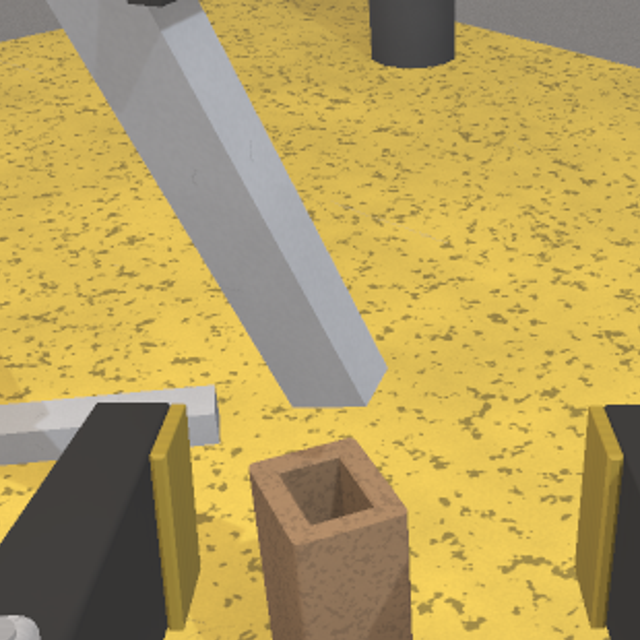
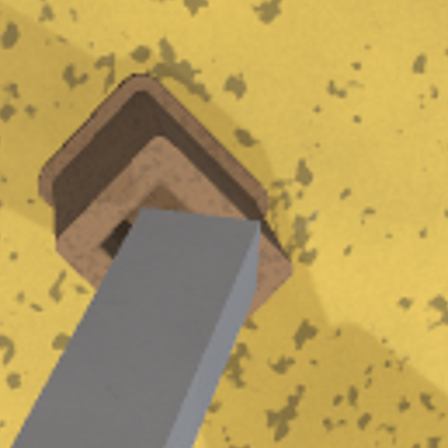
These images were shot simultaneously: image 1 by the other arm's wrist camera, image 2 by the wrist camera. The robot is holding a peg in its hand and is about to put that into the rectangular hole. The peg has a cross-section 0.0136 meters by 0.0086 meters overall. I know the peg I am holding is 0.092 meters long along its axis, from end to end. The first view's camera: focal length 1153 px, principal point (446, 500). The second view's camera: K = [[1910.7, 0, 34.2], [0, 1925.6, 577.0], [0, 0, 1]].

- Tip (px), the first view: (340, 388)
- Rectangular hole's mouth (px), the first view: (325, 488)
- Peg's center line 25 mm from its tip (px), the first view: (266, 257)
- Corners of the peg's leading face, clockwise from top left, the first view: (315, 370), (387, 368), (366, 406), (292, 408)
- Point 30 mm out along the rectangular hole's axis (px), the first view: (310, 320)
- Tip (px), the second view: (199, 248)
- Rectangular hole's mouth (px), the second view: (174, 258)
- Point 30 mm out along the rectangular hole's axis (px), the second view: (193, 316)
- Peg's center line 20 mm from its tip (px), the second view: (160, 330)
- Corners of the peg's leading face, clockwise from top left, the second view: (142, 207), (260, 221), (256, 290), (140, 275)
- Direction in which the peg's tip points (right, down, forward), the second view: [0.27, -0.56, 0.78]
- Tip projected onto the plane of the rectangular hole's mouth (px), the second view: (188, 221)
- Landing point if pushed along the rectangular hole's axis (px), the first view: (346, 474)
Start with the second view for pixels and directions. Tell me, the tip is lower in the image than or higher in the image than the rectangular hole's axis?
Higher
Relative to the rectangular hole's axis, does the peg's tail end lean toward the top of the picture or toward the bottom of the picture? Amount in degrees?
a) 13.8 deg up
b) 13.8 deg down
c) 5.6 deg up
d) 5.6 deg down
b
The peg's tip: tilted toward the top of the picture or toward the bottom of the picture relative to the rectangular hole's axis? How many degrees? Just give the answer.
13.8 deg up
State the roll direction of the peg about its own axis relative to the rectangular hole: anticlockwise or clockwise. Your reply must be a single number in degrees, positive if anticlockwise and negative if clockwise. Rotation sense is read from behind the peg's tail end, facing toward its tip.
41.7
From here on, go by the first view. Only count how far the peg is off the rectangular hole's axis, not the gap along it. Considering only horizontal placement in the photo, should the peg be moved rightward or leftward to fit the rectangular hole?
It should be moved leftward.
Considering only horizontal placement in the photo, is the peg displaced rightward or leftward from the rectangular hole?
It's displaced rightward.
